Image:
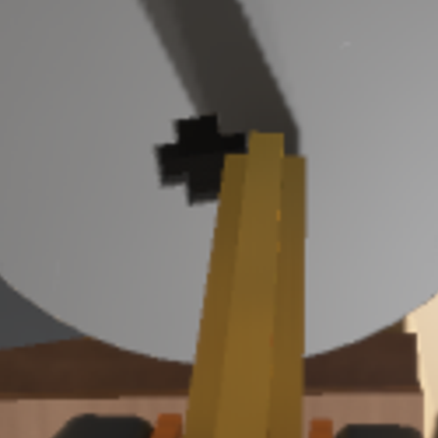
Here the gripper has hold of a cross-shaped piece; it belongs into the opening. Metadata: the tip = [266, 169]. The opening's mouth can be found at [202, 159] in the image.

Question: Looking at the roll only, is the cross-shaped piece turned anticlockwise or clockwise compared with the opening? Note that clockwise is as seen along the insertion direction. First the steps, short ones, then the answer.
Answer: Across its tip, its midline runs from [225, 168] to [306, 170]
Matched to the opening, that would run from [226, 175] to [305, 163]
So it's rolled about 11° clockwise
=> Clockwise
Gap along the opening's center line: 2.8 mm
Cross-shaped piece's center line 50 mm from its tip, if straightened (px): [246, 408]
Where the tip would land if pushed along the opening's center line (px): [266, 160]
